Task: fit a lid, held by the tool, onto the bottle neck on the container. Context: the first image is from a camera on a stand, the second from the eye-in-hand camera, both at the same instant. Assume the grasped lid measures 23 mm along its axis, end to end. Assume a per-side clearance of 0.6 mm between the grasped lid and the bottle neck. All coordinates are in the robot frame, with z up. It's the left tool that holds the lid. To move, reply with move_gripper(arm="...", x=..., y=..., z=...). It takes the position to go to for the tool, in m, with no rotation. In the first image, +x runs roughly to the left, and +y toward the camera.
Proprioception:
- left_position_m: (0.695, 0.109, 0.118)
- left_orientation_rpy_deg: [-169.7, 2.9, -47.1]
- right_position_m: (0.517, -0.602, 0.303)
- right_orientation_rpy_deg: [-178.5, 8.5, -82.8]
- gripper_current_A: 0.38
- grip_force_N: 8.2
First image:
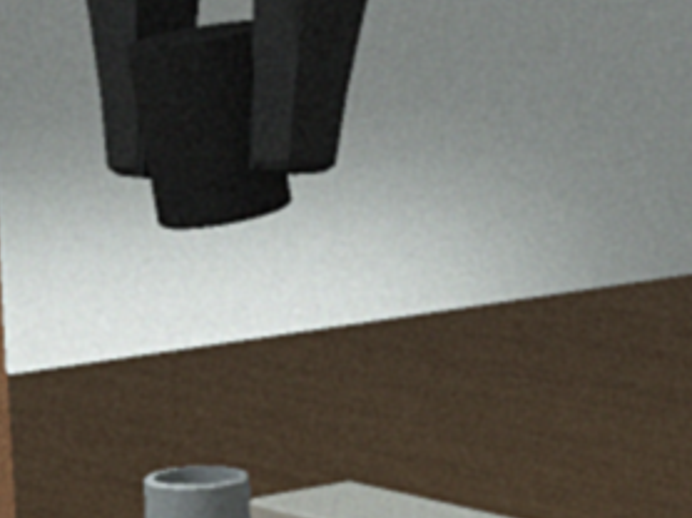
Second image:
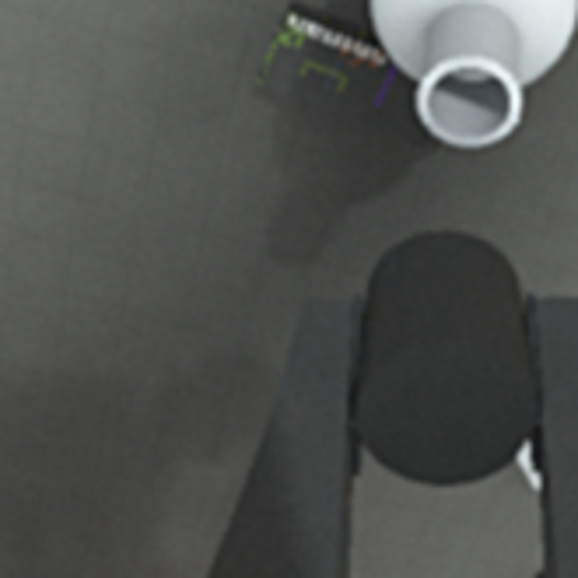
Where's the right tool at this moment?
(0.517, -0.602, 0.303)
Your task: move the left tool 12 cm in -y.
move_gripper(arm="left", x=0.695, y=-0.011, z=0.118)
